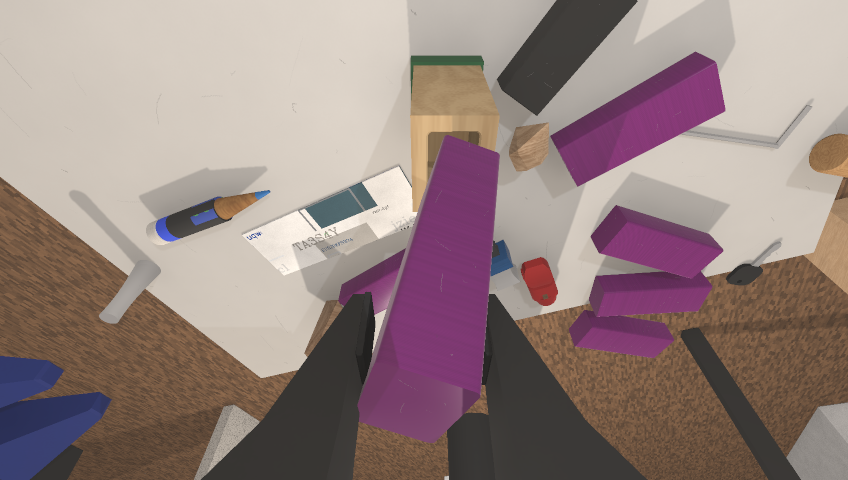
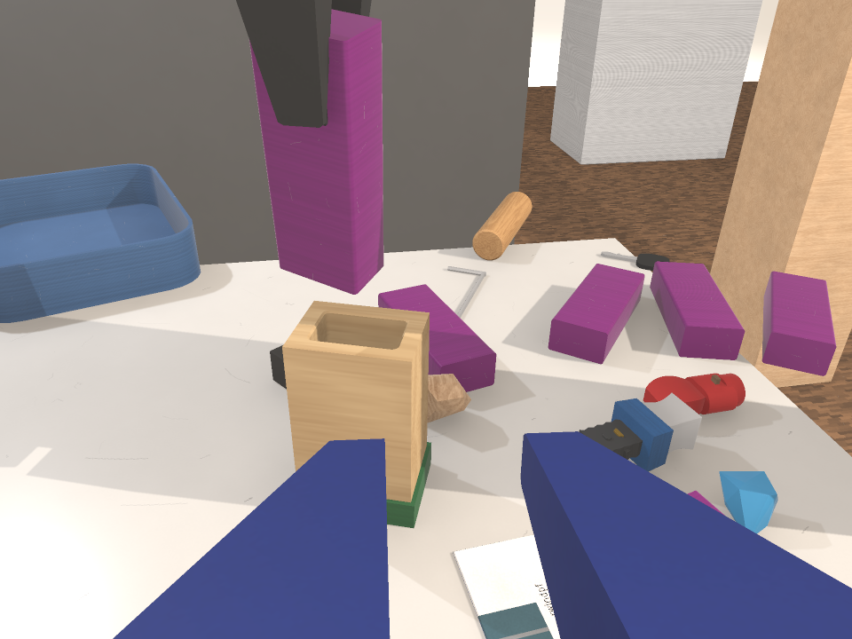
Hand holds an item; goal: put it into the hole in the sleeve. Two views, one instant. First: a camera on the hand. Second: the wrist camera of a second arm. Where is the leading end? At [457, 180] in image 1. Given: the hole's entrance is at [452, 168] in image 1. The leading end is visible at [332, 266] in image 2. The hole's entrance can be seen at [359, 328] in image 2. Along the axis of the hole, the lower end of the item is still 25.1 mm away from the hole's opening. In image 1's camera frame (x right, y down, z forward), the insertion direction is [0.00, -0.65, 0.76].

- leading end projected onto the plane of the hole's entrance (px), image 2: [335, 326]
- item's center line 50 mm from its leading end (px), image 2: [322, 136]
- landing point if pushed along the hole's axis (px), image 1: [453, 149]
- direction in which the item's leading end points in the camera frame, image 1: [0.19, -0.68, 0.71]
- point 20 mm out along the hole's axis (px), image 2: [357, 281]
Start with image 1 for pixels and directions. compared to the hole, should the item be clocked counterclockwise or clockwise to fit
counterclockwise
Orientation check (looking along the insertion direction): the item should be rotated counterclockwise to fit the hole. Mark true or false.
True
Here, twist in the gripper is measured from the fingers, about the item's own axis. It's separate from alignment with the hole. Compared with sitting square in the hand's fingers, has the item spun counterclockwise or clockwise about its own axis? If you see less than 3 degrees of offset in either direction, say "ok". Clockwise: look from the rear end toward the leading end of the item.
clockwise
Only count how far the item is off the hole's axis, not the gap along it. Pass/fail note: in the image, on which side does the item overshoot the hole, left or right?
Right
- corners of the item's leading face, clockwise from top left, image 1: [444, 133], [501, 153], [468, 219], [420, 203]
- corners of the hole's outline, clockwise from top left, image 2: [325, 310], [408, 319], [396, 348], [307, 338]
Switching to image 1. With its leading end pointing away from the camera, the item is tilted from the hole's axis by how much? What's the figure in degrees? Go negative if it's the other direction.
-1.4
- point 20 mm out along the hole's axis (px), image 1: [454, 193]
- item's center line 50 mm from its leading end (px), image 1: [435, 283]
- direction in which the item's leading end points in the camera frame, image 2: [-0.03, 0.75, 0.66]
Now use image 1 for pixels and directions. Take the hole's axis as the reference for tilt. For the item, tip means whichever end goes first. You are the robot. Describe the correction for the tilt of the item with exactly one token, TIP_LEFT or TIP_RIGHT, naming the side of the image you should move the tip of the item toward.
TIP_LEFT
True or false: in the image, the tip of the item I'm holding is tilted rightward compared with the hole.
True
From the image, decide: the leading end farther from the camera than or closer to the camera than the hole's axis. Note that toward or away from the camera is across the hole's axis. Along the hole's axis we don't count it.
closer
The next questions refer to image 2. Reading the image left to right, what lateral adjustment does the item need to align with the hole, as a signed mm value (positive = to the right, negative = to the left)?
+8.7 mm
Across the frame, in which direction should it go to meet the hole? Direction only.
right
